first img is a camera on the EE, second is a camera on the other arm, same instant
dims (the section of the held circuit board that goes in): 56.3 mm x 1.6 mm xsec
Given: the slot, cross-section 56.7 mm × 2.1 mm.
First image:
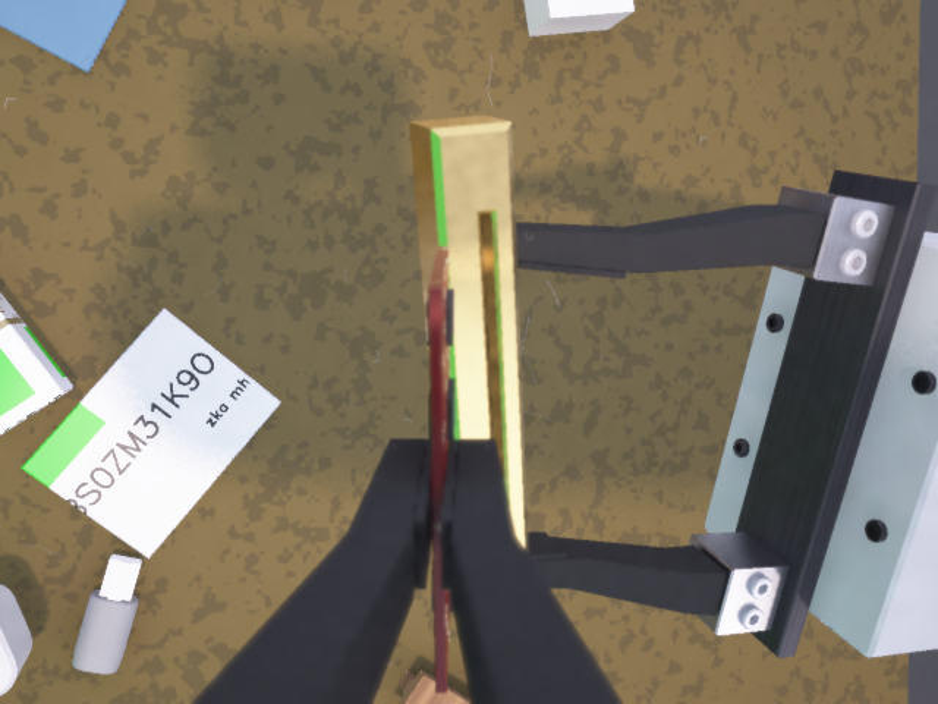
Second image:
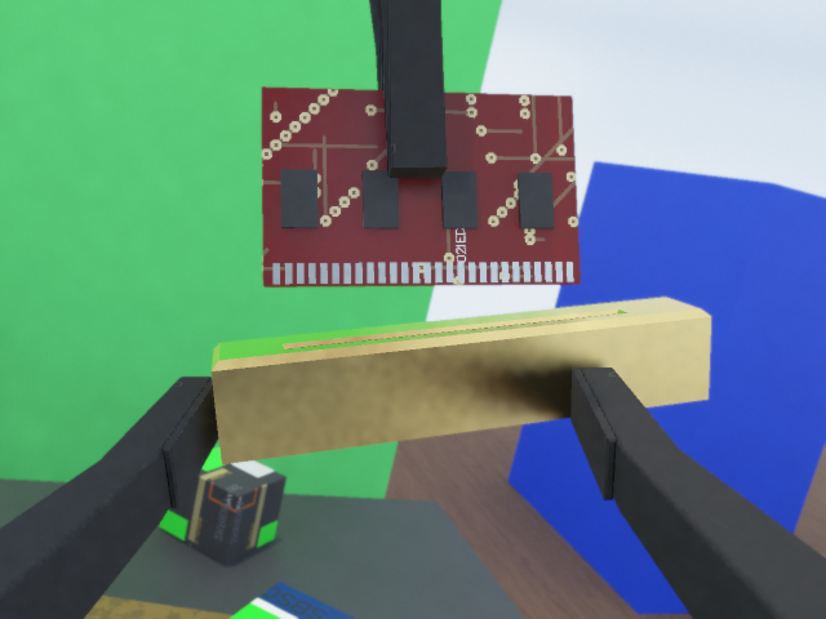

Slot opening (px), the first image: [495, 374]
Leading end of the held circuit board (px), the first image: [445, 413]
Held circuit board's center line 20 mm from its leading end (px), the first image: [441, 459]
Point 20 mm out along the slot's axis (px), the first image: [536, 419]
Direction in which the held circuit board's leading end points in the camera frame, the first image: [0.00, -0.27, 0.96]
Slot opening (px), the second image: [461, 328]
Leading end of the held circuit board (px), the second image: [426, 285]
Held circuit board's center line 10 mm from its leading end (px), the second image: [424, 229]
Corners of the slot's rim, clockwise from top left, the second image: [289, 344], [614, 310], [620, 312], [290, 347]
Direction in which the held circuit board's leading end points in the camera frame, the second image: [0.03, 1.00, -0.08]
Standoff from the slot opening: 5.5 mm
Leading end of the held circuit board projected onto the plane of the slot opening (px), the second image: [427, 316]
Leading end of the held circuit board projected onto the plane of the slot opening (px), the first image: [437, 401]

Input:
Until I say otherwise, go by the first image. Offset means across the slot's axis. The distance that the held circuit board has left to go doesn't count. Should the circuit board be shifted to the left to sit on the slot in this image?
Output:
No

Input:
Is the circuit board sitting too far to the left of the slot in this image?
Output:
Yes

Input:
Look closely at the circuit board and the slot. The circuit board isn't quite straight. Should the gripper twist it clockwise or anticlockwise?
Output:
anticlockwise

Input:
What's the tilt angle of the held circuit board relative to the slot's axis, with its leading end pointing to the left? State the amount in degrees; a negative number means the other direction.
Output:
-17

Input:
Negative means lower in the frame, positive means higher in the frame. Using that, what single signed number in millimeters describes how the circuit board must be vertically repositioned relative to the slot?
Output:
+3.7 mm

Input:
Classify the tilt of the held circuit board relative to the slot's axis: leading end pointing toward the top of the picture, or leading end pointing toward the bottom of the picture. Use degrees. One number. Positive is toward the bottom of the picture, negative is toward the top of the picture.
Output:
+4
